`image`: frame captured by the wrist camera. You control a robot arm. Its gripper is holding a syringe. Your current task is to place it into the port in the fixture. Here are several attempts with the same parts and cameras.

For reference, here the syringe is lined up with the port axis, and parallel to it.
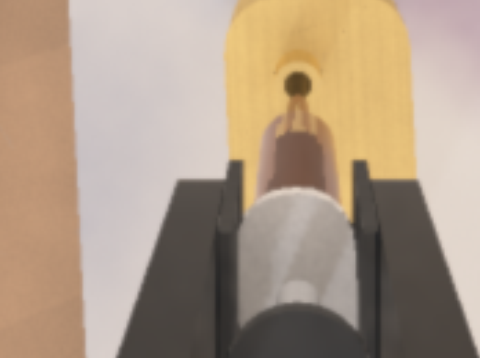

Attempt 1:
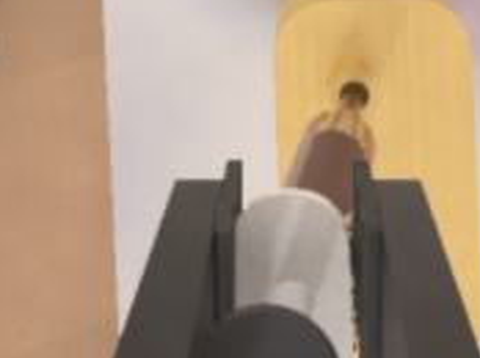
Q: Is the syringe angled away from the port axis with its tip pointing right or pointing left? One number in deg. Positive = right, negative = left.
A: 8
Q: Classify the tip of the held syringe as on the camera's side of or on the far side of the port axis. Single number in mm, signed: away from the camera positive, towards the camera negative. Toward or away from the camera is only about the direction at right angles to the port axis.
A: 1.0
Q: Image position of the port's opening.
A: [354, 95]

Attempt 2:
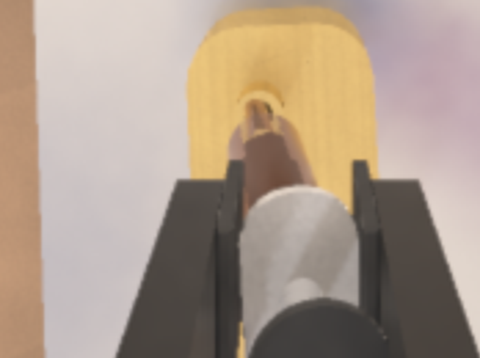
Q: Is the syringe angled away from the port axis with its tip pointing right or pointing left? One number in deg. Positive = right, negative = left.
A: -6
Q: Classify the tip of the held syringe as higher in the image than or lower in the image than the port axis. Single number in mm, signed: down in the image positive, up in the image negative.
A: -3.4
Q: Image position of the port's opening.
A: [258, 114]

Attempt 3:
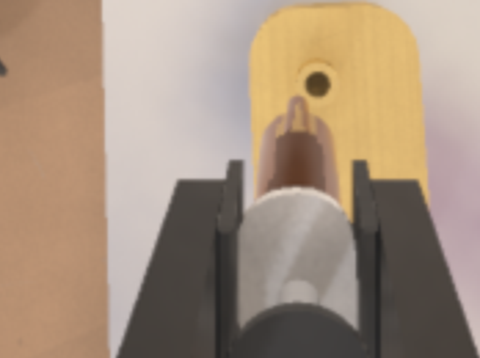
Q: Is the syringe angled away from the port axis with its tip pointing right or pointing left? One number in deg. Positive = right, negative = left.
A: 0
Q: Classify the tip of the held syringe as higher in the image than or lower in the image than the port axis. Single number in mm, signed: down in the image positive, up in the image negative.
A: 0.0
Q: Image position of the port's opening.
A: [317, 84]
